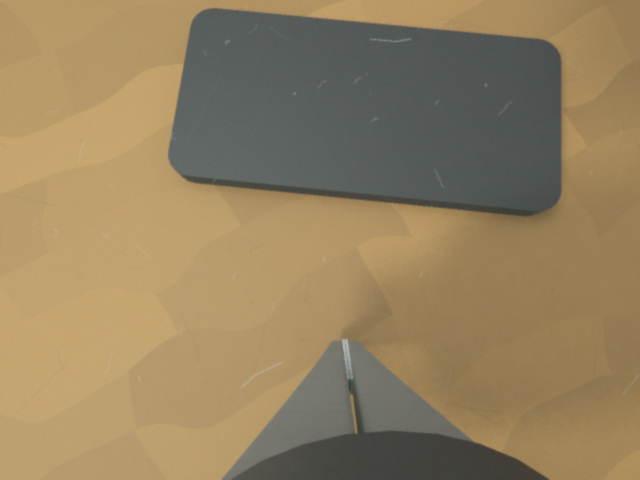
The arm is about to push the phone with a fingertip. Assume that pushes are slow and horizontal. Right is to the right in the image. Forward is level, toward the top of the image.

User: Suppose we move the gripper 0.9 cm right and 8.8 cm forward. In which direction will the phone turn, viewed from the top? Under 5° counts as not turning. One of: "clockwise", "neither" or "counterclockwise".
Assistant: neither

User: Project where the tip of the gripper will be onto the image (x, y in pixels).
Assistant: [366, 111]

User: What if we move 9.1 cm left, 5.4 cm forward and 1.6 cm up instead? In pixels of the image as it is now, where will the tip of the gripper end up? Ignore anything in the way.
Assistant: [71, 184]

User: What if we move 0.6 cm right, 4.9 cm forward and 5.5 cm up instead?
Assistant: [384, 151]

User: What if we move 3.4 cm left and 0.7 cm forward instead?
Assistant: [248, 324]
